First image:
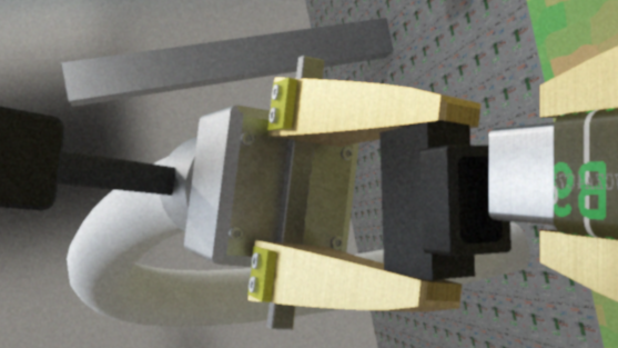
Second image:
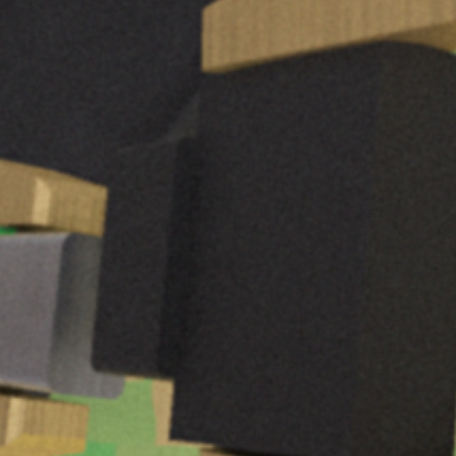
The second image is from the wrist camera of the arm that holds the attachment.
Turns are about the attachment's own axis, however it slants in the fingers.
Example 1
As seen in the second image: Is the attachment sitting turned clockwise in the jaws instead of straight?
Yes
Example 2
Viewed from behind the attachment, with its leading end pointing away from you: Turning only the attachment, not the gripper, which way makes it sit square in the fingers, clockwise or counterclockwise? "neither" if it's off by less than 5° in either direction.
Counterclockwise
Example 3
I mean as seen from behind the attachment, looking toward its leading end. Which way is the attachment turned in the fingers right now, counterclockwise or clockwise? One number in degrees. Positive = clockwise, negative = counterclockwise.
+7.8
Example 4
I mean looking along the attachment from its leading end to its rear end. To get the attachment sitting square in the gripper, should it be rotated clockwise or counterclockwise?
Clockwise
